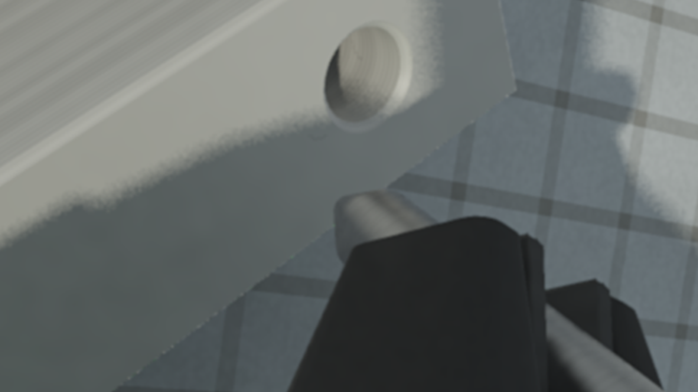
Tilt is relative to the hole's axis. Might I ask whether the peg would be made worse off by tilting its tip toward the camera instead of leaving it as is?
No
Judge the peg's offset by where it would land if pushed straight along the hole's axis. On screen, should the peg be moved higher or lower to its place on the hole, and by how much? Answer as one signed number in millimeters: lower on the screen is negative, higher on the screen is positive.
+9 mm
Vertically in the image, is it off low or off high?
Low
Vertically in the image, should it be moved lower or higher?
Higher
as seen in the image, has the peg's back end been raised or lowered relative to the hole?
it's been lowered.
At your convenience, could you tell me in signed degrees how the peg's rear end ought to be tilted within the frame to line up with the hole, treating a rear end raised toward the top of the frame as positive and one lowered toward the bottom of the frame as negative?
+5.7°
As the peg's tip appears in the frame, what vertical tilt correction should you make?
Tip tilted down
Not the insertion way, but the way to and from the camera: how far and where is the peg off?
2 mm too close to the camera
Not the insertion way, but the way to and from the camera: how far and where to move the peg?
2 mm farther from the camera
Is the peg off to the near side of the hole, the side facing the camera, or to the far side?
near
